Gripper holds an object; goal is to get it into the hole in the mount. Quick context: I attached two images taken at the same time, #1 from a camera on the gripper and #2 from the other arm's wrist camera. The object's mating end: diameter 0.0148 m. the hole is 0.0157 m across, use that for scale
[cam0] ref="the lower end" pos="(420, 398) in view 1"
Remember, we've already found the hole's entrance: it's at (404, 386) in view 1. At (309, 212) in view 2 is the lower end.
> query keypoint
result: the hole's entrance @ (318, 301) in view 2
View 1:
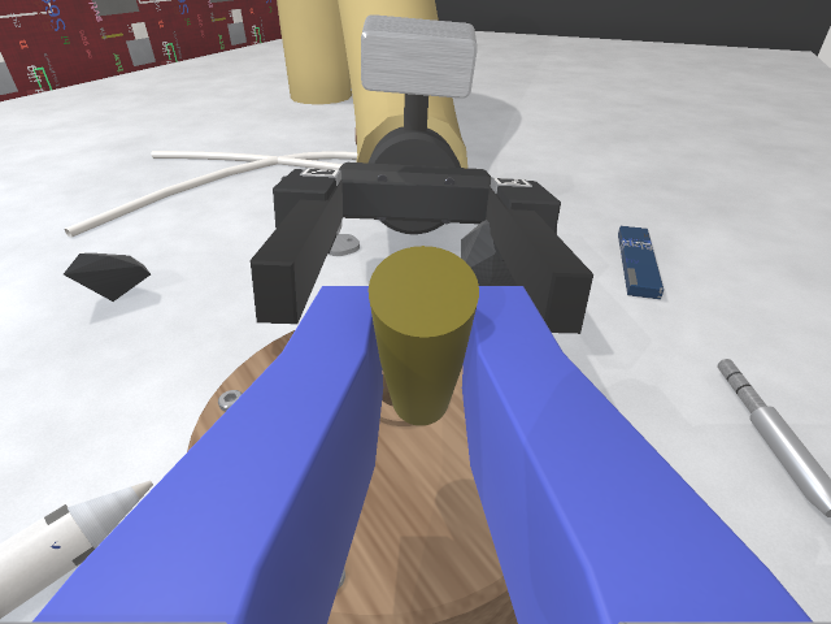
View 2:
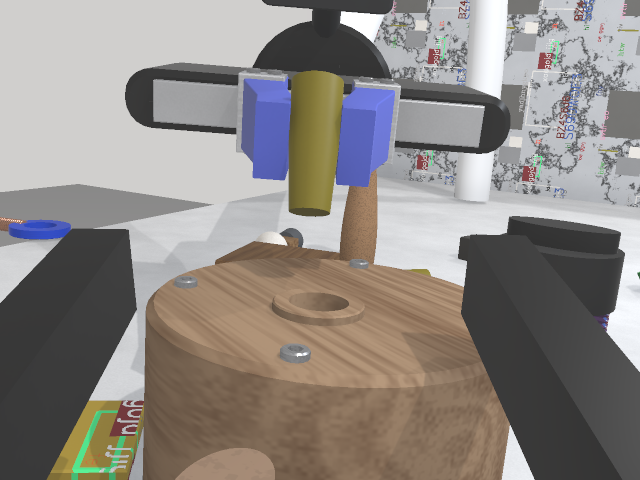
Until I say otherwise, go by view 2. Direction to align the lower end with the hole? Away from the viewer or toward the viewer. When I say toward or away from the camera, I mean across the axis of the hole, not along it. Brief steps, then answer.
View 2: lower end at (309, 212), hole at (318, 301)
View 1: lower end at (420, 398), hole at (404, 386)
Let g be the gap along the axis, d the offset away from view 2's camera, and s the offset to the right in view 2
s ≈ -4.4 mm
In view 2 it looks 25.2 mm out along the axis: 0.95 g + 0.3 d = 25.2
In view 1 it looks -2.6 mm out along the axis: 0.71 g - 0.7 d + 0.03 s = -2.6
Solving: g = 19.2 mm, d = 23.0 mm
=> toward
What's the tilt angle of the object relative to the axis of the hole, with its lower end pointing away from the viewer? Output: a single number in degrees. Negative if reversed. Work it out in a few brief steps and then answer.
If it were straight, the object would be seen about 80° from end-on
It's seen about 102° from end-on
Its tail end leans 102 - 80 = 22° away from the viewer, so its lower end points toward the viewer
=> -22
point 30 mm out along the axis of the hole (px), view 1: (402, 293)
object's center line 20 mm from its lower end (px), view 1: (421, 354)
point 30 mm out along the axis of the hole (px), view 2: (327, 185)
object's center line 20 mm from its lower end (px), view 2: (313, 145)
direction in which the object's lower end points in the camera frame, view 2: [-0.06, 0.98, -0.17]
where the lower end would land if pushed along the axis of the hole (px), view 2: (304, 276)
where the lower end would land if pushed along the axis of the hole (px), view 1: (420, 456)
